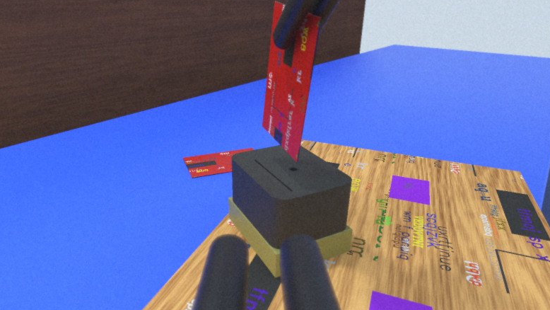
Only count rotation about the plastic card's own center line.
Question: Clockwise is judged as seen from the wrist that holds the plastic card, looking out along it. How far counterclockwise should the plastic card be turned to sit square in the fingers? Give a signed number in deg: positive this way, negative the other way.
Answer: -7
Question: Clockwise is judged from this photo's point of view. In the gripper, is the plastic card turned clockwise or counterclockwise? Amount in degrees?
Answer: 7 degrees counterclockwise
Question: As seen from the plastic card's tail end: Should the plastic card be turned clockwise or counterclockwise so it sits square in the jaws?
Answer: Clockwise
